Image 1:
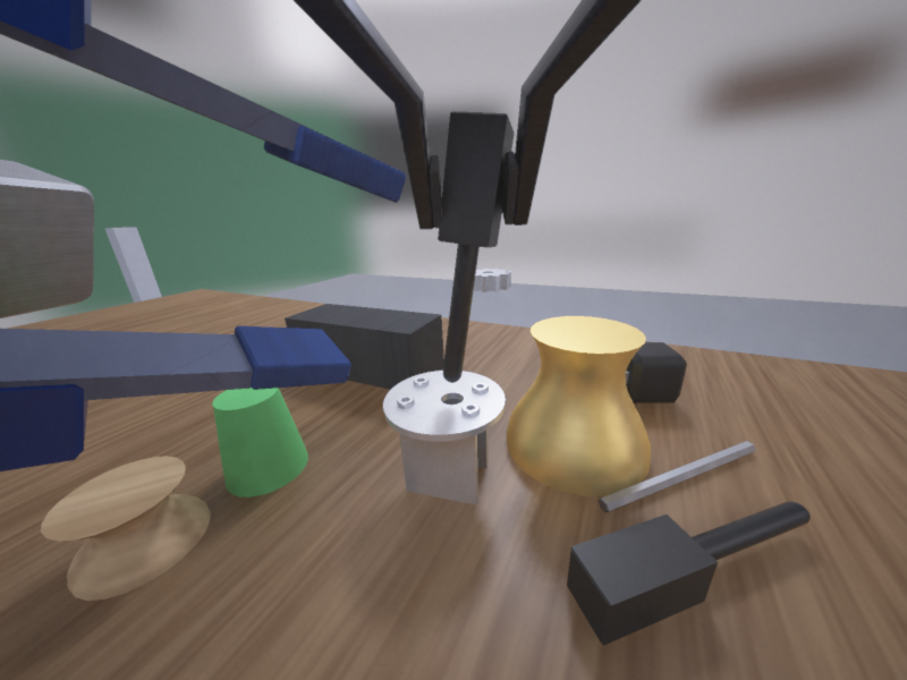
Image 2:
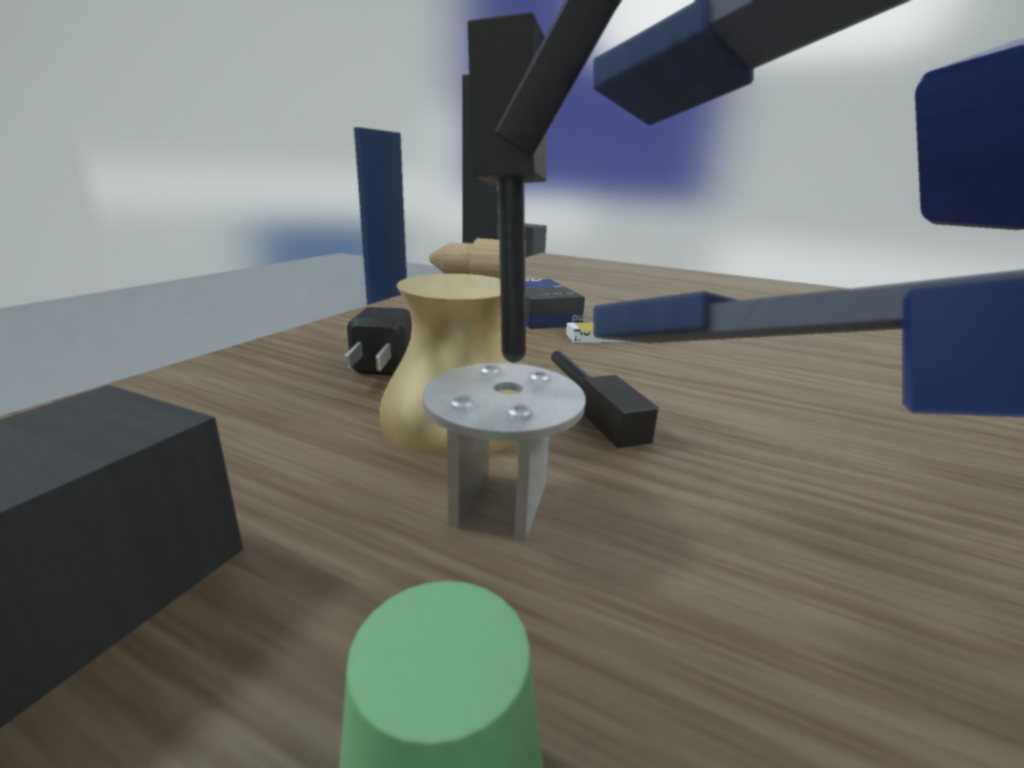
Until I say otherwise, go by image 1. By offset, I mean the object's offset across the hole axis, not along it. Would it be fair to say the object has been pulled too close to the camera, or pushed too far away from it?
pulled
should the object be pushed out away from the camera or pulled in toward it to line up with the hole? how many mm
pushed out away from the camera, 1.2 mm
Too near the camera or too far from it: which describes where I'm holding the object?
Too near the camera.
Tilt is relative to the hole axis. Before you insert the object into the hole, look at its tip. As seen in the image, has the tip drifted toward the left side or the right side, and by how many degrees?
The left side, 9.3 degrees
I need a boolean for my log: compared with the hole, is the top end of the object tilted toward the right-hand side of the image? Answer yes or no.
yes
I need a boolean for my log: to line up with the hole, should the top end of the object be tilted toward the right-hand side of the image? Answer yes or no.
no
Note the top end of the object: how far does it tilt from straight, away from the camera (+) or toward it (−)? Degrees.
2.7°
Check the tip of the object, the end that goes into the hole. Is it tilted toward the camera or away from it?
Toward the camera
